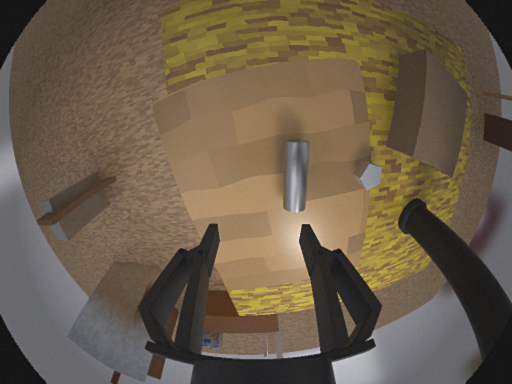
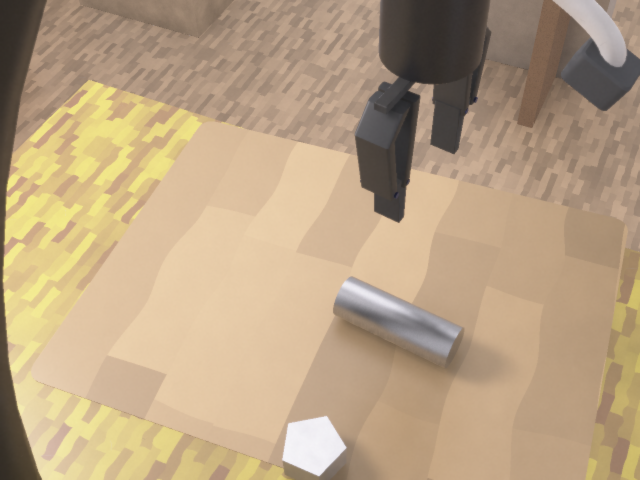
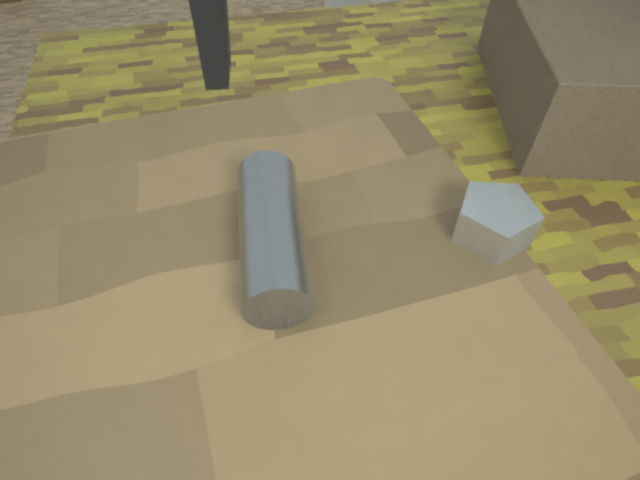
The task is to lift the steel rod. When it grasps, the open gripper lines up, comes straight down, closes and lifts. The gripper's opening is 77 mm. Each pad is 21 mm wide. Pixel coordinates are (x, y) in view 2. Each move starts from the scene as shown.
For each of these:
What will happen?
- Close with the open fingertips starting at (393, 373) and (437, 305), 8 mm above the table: It's held firmly, and lifts cleanly.
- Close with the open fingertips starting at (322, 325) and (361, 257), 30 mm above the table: It slips out of the fingers as they lift.
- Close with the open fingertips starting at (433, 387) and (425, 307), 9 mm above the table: It swings in the fingers, since they grip too far from its center of mass.
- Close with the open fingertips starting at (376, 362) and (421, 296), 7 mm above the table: It's held firmly, and lifts cleanly.
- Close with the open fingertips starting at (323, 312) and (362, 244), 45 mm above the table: The fingers miss it, and close on air.
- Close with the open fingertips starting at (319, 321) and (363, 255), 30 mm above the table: It slips out of the fingers as they lift.
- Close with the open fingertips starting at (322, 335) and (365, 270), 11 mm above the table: It swings in the fingers, since they grip too far from its center of mass.
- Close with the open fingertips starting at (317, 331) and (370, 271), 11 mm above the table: It swings in the fingers, since they grip too far from its center of mass.
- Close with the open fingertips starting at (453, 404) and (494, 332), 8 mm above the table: The fingers miss it, and close on air.
